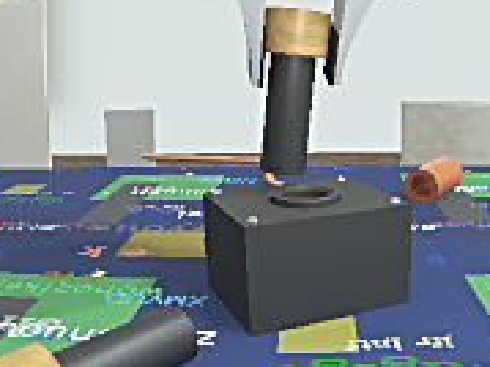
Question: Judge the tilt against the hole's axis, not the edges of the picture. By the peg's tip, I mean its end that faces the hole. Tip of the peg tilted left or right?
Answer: Left

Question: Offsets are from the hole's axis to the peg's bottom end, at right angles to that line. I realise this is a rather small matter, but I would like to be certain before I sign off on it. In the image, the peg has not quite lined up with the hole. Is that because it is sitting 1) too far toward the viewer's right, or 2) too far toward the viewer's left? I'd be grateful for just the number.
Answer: 2

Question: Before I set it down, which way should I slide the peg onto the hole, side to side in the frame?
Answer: Right

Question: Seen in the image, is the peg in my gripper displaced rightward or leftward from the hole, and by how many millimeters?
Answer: Leftward, 10.3 mm
